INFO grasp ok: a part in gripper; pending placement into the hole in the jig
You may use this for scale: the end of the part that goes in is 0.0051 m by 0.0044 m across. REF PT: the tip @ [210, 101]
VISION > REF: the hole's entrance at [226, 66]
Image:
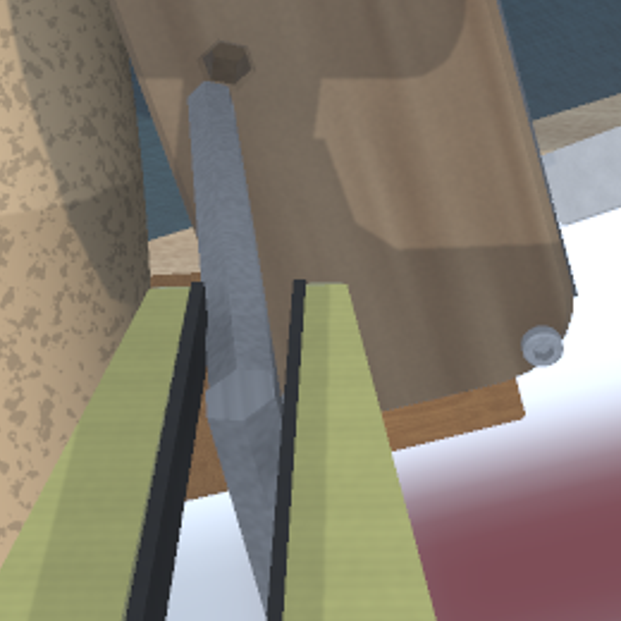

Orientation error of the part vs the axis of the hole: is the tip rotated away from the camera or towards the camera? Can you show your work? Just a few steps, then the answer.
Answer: Tip at [210, 101]
50 mm back along its center line: [247, 411]
If it were straight, that would be at [151, 489]
The difference has a component of 78.9 px towards the camera
At about 12.14 px/mm, that's 78.9 / 12.14 = 6.5 mm
Its rear end leans asin(6.5 / 50) = 7° that way, so its tip points away from the camera
Answer: away
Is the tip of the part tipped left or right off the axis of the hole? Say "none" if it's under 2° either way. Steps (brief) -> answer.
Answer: Tip at [210, 101]
50 mm back along its center line: [247, 411]
If it were straight, that would be at [151, 489]
The difference has a component of 83.5 px right
At about 15.1 px/mm, that's 83.5 / 15.1 = 5.5 mm
Its rear end leans asin(5.5 / 50) = 6° that way, so its tip points left
Answer: left
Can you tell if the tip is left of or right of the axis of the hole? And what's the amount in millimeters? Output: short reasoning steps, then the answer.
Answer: Tip at [210, 101], hole at [226, 66]
Gap along the axis ≈ 8.6 mm
Pushed straight in, it lands at [216, 62]
Its miss has a component of 10.7 px left
Scale that way ≈ 8.8 px/mm
Offset = 10.7 / 8.8 = 1.2 mm
Answer: 1.2 mm left
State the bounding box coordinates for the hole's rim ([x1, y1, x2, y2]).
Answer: [203, 45, 250, 86]
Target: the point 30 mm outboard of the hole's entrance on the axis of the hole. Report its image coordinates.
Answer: [204, 229]
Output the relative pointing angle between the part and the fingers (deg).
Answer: 13
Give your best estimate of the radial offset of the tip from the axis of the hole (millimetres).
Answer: 1.3
